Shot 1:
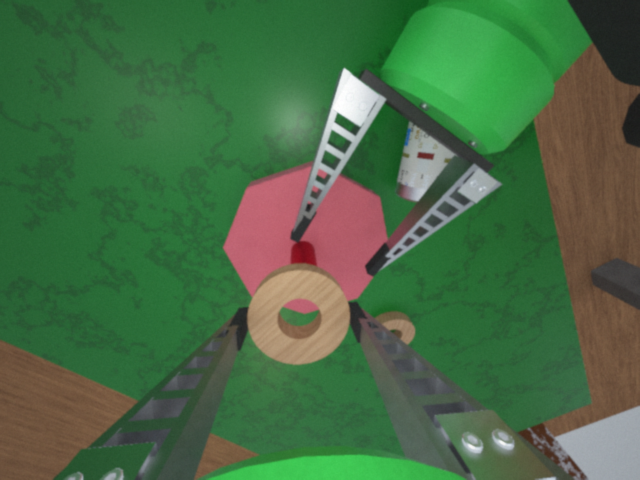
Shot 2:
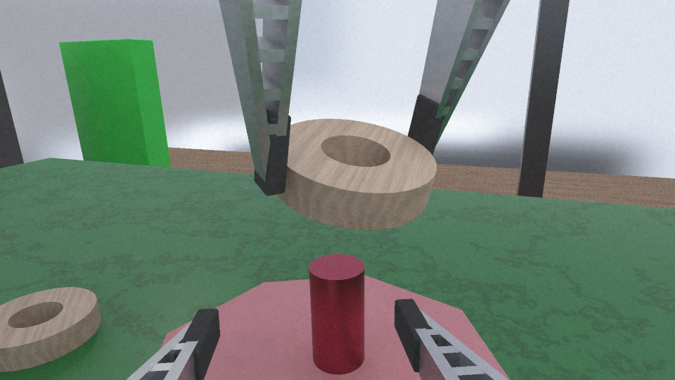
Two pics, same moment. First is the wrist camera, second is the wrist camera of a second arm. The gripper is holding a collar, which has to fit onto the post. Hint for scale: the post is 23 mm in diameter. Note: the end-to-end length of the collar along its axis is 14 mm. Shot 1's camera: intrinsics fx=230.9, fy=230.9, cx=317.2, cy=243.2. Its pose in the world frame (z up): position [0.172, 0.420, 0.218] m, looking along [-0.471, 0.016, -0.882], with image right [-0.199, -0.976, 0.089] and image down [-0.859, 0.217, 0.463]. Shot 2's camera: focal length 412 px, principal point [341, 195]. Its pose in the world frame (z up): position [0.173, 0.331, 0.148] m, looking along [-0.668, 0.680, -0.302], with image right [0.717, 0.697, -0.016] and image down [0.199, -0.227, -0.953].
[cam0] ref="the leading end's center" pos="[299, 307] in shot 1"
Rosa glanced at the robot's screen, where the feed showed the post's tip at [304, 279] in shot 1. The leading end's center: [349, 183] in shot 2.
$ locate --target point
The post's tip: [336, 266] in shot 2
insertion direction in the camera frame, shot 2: [0.02, 0.95, 0.30]
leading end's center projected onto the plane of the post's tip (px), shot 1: [298, 276]
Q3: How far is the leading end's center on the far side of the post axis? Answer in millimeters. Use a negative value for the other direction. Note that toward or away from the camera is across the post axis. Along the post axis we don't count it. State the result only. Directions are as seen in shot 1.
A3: -3
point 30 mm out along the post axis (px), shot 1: [306, 305]
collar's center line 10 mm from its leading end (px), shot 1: [299, 315]
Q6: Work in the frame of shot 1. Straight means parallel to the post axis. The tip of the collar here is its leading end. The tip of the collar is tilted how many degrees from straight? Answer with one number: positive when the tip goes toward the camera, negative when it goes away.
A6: -16°
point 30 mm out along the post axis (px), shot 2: [335, 197]
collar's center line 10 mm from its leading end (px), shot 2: [353, 160]
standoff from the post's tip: 35 mm
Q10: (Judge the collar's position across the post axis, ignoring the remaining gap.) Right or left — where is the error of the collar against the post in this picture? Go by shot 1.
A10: Left
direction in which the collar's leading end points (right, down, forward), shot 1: [-0.09, -0.19, 0.98]
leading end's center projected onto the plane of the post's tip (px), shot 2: [350, 266]
